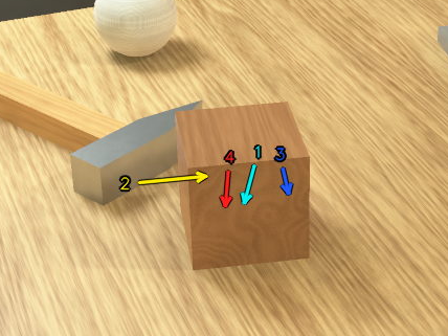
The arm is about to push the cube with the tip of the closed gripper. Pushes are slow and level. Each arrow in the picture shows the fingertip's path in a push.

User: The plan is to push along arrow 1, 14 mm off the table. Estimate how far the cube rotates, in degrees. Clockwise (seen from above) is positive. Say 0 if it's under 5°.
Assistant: 0
